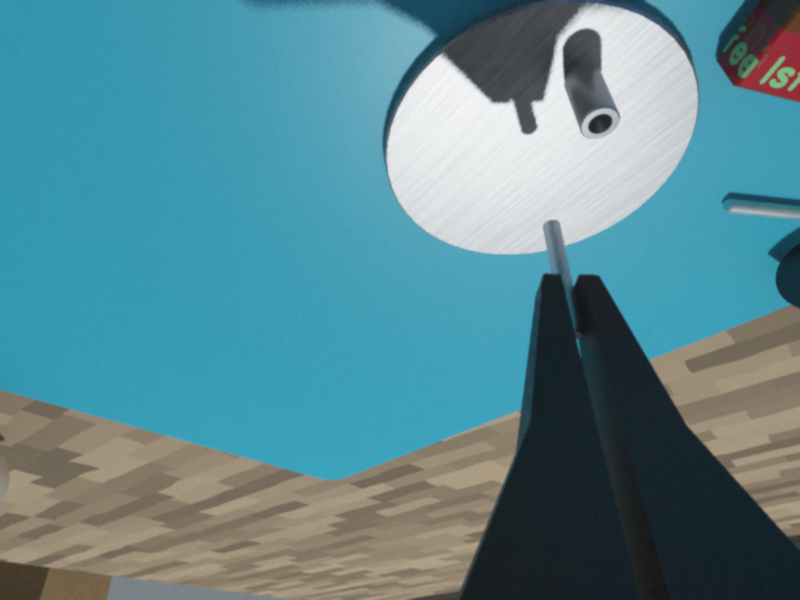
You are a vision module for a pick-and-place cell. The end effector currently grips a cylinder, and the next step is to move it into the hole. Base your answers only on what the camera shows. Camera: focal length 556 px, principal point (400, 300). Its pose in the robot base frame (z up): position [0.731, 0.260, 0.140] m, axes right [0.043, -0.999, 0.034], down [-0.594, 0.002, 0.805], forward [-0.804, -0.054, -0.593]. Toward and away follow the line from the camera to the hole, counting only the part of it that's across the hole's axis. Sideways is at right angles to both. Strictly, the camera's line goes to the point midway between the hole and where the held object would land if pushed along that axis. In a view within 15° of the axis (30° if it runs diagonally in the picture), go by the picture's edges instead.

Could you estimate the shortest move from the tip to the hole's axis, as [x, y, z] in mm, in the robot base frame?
[24.9, -5.5, 0.0]

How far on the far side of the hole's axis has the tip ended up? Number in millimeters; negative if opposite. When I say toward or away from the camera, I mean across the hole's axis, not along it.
19.0

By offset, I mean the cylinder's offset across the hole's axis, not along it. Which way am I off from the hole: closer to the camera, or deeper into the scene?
Deeper into the scene.

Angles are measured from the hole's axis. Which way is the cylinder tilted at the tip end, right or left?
Right

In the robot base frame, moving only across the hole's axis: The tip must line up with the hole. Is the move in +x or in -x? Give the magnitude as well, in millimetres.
+x, 24.9 mm

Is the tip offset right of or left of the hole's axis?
Left

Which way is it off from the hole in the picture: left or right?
Left

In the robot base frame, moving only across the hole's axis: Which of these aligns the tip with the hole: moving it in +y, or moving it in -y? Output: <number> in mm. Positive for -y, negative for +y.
5.5

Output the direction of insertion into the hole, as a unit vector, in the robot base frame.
[0.00, 0.00, -1.00]

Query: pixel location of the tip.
(551, 224)

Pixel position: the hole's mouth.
(600, 124)

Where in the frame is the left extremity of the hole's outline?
(588, 128)

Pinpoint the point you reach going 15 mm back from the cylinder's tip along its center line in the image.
(560, 271)

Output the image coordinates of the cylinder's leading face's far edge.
(552, 228)

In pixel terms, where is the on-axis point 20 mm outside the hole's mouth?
(625, 186)

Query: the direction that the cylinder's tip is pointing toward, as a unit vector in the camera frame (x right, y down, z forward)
[0.01, -0.81, 0.58]

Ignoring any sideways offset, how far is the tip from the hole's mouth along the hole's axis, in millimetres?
6.1 mm

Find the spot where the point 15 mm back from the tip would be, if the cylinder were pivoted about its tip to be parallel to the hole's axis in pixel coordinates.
(563, 270)

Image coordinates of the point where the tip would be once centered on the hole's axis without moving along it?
(607, 141)
